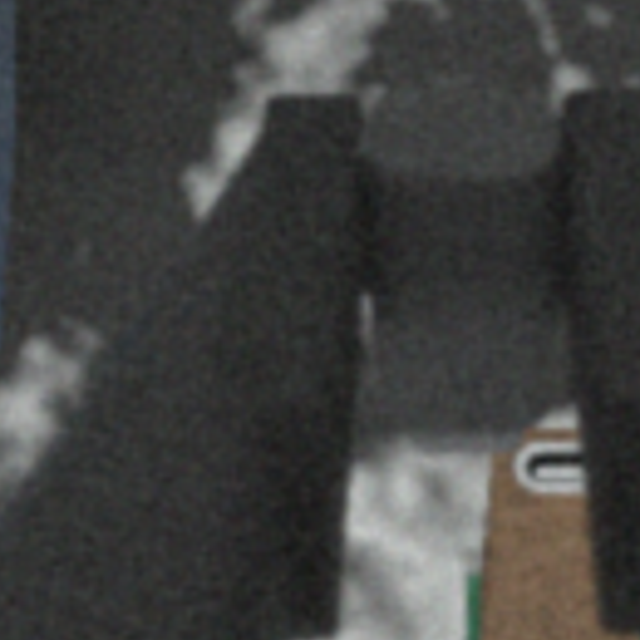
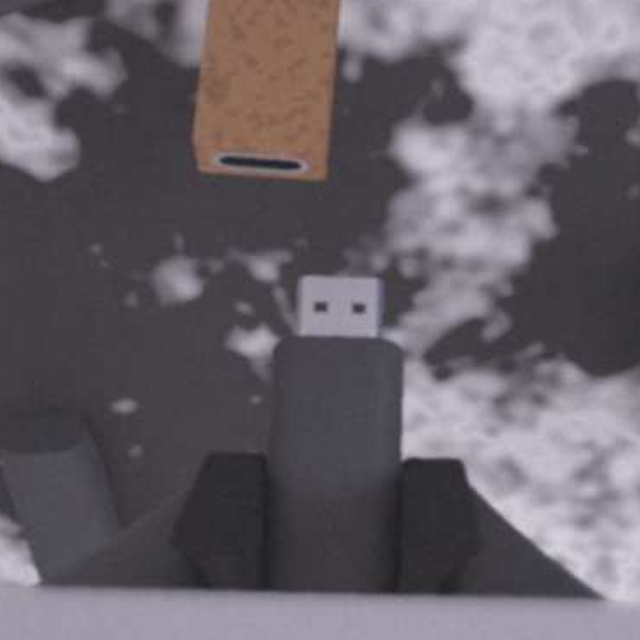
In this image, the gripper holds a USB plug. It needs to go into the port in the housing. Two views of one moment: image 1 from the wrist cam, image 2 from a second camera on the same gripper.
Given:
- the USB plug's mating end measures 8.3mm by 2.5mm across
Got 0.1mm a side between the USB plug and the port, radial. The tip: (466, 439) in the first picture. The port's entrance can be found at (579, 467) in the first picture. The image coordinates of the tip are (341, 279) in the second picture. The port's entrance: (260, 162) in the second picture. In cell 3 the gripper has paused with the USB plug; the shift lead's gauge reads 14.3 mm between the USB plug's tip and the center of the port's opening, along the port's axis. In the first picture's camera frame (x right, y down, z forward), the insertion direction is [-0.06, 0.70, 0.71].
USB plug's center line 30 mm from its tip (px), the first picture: (462, 177)
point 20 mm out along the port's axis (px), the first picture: (599, 323)
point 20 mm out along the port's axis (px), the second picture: (242, 347)
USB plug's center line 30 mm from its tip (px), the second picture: (330, 587)
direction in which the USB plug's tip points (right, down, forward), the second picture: [0.01, -0.95, 0.32]
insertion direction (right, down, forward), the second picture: [0.05, -0.94, 0.33]
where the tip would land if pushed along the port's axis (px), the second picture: (351, 145)
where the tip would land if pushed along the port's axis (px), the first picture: (460, 538)
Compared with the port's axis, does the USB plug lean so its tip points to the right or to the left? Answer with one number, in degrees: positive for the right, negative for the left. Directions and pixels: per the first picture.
2.4
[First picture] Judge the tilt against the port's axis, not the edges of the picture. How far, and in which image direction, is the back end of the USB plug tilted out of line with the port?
2.4° to the left
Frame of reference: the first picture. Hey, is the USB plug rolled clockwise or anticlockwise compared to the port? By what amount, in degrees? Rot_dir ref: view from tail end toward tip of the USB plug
anticlockwise, 0.1°
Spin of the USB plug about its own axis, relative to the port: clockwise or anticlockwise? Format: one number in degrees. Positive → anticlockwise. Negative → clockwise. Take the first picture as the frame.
0.1
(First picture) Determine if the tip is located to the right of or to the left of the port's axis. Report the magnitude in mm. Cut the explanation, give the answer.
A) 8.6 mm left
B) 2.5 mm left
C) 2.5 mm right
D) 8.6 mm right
A
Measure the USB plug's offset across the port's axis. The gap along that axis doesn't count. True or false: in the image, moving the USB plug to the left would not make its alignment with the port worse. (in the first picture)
False
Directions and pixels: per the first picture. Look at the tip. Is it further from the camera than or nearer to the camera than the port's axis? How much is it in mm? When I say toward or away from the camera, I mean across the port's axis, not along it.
nearer, 7.1 mm
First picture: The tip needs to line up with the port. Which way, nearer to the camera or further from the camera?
further
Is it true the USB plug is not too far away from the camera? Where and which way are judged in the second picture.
Yes
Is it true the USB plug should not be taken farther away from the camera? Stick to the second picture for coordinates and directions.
No
